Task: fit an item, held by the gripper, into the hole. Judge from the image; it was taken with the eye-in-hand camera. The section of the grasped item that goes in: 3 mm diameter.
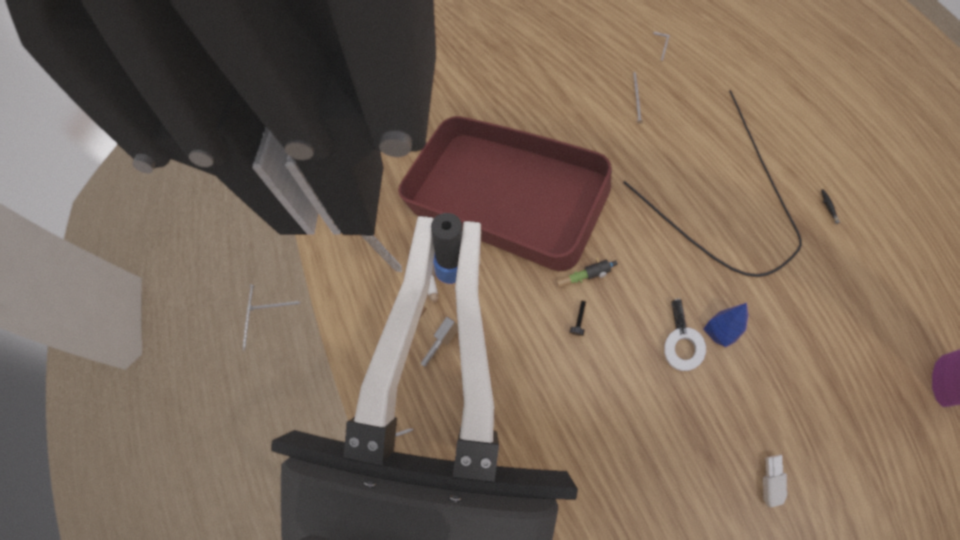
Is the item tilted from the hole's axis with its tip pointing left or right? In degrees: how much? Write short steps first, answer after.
Tip at (401,271)
30 mm back along its center line: (373,242)
If it were straight, that would be at (386,231)
The difference has a component of 15.3 px left
At about 3.15 px/mm, that's 15.3 / 3.15 = 4.9 mm
Its back end leans asin(4.9 / 30) = 9° that way, so its tip points right
Final answer: right, 9°

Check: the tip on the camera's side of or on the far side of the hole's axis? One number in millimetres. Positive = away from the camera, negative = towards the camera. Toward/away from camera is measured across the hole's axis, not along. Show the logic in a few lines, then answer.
Tip at (401,271), hole at (446,225)
Gap along the axis ≈ 2.3 mm
Pushed straight in, it lands at (402,274)
Its miss has a component of 38.2 px towards the camera
Scale that way ≈ 2.22 px/mm
Offset = 38.2 / 2.22 = 17.2 mm
Final answer: -17.2

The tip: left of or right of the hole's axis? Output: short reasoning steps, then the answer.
Tip at (401,271), hole at (446,225)
Gap along the axis ≈ 2.3 mm
Pushed straight in, it lands at (402,274)
Its miss has a component of 53.2 px left
Scale that way ≈ 2.53 px/mm
Offset = 53.2 / 2.53 = 21.0 mm
Final answer: left

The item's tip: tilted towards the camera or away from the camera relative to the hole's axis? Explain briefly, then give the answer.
Tip at (401,271)
30 mm back along its center line: (373,242)
If it were straight, that would be at (386,231)
The difference has a component of 7.0 px towards the camera
At about 2.71 px/mm, that's 7.0 / 2.71 = 2.6 mm
Its back end leans asin(2.6 / 30) = 5° that way, so its tip points away from the camera
Final answer: away
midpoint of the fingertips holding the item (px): (330,199)
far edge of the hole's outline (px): (445,221)
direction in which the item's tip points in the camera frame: [0.11, 0.30, 0.95]
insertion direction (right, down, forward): [-0.03, 0.42, 0.91]
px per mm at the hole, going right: 2.5
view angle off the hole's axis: 32°
